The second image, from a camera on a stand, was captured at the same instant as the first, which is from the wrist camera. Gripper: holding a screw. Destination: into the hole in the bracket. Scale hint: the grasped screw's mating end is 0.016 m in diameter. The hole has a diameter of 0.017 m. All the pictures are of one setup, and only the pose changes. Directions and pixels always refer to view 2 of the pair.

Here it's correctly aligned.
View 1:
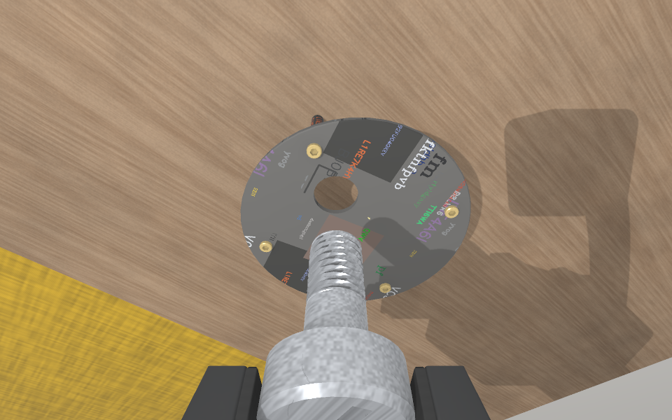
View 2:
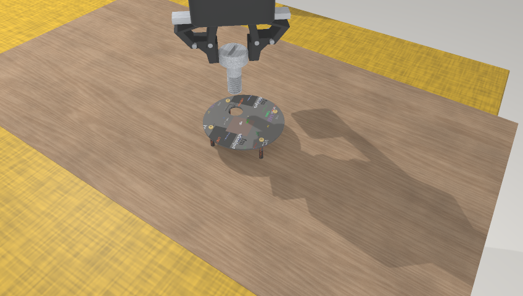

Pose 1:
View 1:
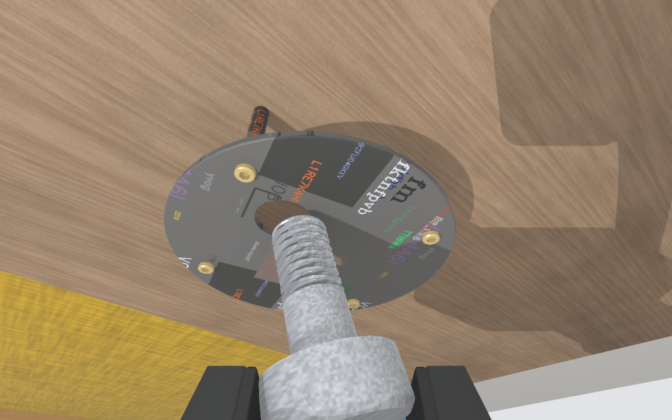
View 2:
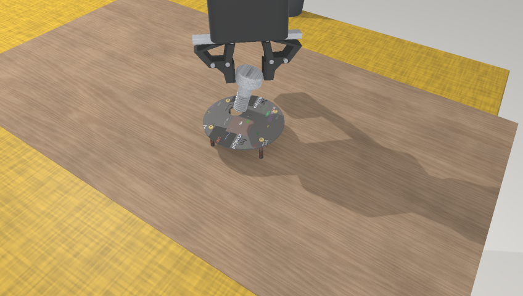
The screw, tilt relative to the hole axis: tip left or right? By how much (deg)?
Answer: left, 14°
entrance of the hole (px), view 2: (235, 110)
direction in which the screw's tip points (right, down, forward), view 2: [-0.27, 0.69, 0.67]

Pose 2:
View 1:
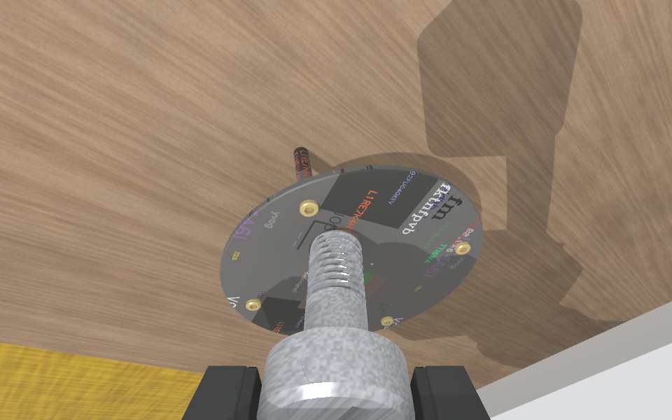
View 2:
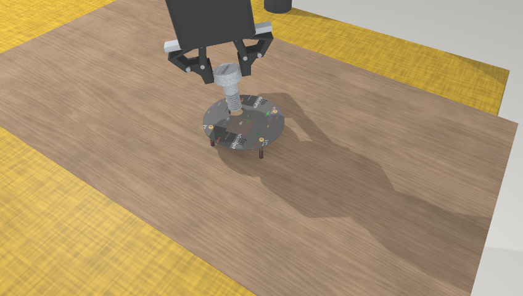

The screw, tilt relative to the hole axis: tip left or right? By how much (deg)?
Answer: right, 9°

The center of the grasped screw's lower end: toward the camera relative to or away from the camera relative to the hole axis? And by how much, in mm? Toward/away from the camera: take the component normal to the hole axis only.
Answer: away, 3 mm
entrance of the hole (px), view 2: (235, 110)
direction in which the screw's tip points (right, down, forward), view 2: [0.15, 0.75, 0.64]
